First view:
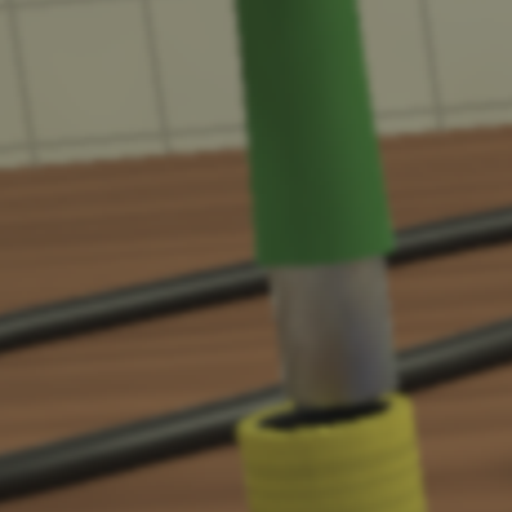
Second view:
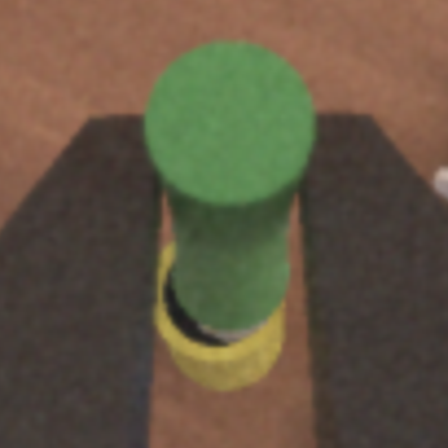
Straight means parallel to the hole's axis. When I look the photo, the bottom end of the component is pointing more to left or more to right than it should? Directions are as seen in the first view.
left
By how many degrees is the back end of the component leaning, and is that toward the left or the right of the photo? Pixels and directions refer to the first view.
2°, toward the right.
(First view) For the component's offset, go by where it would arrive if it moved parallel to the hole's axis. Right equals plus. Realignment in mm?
-1.8 mm
